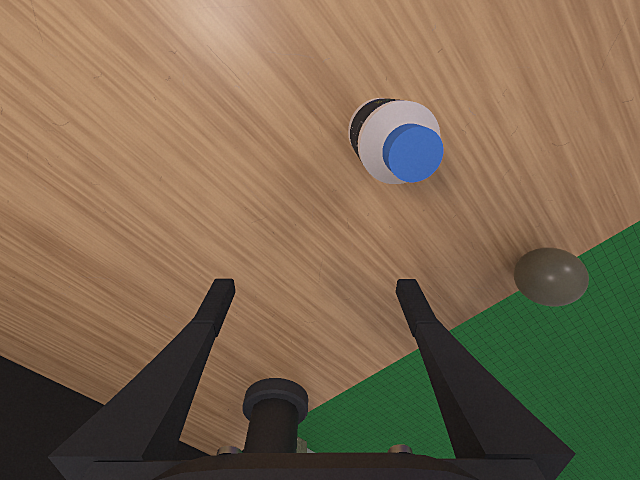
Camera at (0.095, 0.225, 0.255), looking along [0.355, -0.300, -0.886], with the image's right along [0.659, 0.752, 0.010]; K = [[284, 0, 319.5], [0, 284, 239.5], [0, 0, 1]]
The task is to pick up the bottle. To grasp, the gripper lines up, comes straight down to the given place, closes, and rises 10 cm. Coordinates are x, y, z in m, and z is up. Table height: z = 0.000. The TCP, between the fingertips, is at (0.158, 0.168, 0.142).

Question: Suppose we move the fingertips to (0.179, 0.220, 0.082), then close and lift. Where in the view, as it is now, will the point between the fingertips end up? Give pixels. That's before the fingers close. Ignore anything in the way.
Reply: (396, 206)

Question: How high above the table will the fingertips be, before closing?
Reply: 0.082 m

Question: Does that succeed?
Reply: No

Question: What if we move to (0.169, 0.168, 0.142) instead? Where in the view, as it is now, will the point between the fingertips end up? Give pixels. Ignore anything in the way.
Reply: (330, 299)

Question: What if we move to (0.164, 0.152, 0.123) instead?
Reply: (302, 287)

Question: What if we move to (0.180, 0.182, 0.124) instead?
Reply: (360, 276)

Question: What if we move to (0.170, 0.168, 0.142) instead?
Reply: (331, 299)

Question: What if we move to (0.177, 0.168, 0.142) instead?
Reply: (340, 308)

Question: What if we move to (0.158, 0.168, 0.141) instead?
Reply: (315, 285)

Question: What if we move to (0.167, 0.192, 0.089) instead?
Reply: (353, 224)

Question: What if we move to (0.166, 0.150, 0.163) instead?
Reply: (298, 346)
